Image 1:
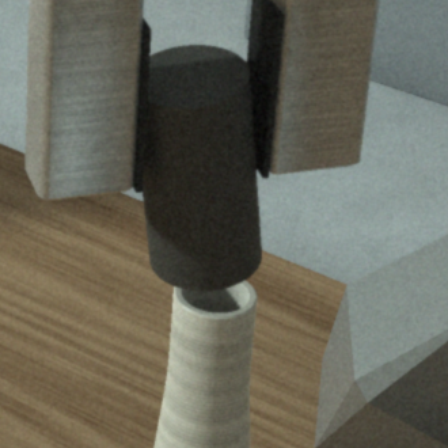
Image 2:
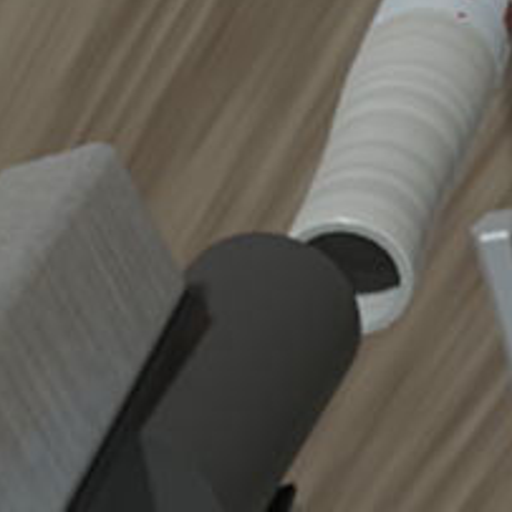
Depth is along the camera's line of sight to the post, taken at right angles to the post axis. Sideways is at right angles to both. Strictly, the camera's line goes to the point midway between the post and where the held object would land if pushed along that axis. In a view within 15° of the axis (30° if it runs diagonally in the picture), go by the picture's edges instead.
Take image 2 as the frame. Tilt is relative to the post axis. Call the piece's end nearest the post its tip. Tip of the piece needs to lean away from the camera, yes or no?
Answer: No
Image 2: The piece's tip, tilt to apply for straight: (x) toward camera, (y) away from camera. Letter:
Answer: x
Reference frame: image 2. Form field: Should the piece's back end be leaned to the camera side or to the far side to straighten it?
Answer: The back end should be leaned 5.4° to the far side.
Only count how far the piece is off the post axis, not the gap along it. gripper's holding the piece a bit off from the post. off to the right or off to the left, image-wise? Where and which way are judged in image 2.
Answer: to the left
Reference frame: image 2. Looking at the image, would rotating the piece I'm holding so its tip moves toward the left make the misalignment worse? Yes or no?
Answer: No
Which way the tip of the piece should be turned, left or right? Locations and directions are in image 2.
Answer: It should be turned to the left.
